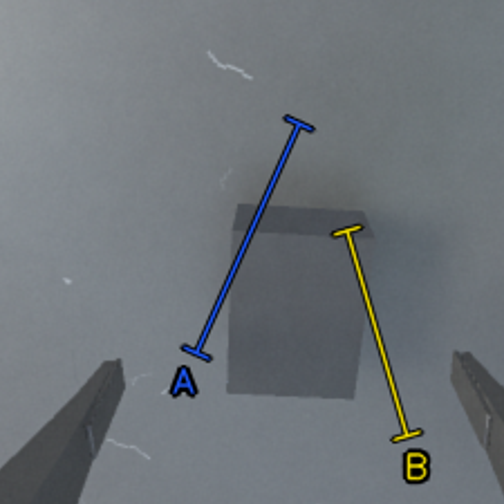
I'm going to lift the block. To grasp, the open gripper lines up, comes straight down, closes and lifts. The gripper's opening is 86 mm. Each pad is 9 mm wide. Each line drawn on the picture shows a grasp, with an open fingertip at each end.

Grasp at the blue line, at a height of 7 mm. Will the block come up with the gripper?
No
